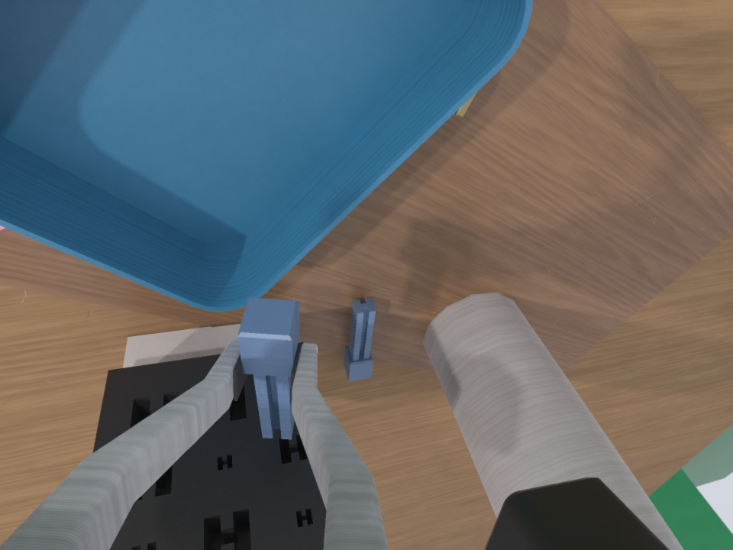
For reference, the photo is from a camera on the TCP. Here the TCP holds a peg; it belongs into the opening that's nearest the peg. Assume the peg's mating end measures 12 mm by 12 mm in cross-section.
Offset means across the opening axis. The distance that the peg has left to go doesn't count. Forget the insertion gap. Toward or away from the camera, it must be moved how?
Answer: Toward the camera

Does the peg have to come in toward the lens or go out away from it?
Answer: in

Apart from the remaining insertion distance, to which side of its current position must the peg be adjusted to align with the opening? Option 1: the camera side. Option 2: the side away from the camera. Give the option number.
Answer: 1

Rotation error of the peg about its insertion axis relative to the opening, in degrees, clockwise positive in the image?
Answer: +15.7

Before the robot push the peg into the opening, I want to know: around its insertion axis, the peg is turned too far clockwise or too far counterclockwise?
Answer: Too far clockwise

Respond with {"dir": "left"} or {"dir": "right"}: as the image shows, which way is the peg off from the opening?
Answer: {"dir": "left"}
